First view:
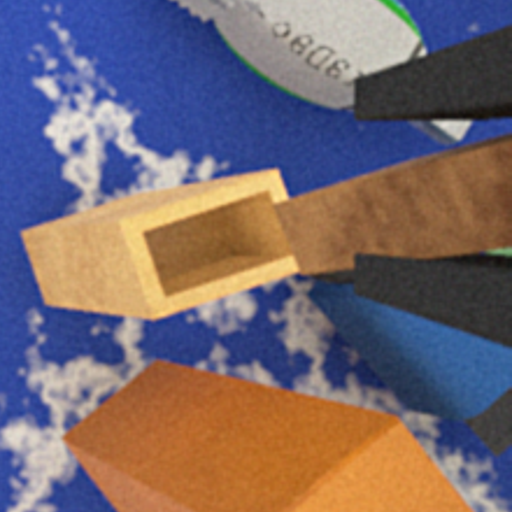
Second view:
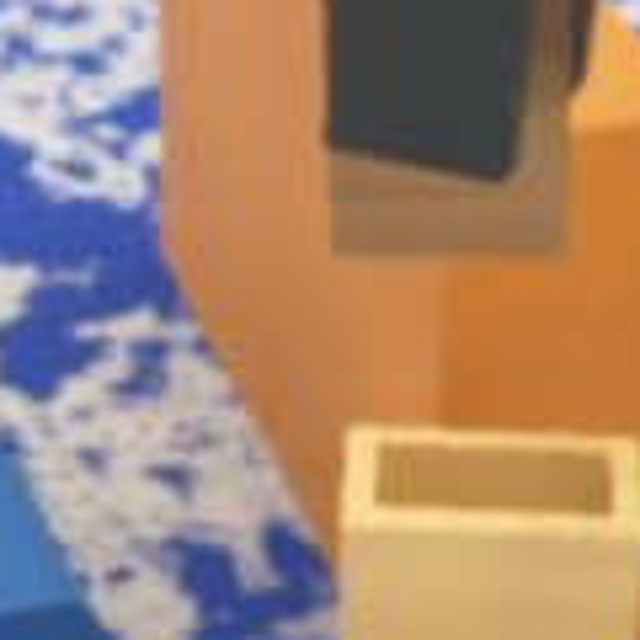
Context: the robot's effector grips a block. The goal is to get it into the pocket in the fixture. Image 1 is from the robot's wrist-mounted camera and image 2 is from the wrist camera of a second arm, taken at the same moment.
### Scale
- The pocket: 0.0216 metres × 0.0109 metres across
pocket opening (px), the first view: (217, 243)
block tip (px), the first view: (356, 216)
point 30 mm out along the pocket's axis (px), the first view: (341, 238)
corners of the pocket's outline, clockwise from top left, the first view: (141, 231), (268, 189), (293, 255), (165, 298)
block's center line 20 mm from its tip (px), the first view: (484, 189)
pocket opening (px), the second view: (493, 478)
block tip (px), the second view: (451, 228)
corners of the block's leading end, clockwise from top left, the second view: (337, 198), (568, 198), (568, 260), (331, 259)
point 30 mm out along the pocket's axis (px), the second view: (510, 188)
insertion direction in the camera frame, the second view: [-0.02, 0.85, 0.53]
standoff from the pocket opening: 27 mm
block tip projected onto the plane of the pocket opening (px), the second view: (438, 485)
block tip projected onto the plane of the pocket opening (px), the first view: (243, 225)

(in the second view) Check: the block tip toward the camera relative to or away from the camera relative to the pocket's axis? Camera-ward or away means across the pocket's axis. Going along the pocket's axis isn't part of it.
toward

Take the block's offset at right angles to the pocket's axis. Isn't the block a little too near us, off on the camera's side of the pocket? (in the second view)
Yes

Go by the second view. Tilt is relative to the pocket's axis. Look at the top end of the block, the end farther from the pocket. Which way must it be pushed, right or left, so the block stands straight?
Right

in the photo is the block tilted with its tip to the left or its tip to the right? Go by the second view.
right

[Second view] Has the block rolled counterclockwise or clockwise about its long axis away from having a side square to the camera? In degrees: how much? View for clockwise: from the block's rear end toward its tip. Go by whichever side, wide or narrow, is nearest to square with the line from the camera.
clockwise, 2 degrees

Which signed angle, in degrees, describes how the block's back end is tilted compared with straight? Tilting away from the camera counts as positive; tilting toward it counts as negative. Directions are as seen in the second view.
-5°

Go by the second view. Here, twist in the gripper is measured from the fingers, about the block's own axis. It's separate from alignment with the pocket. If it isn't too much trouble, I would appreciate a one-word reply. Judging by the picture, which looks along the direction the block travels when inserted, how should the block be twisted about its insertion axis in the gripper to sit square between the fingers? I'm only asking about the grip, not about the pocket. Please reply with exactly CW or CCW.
CW
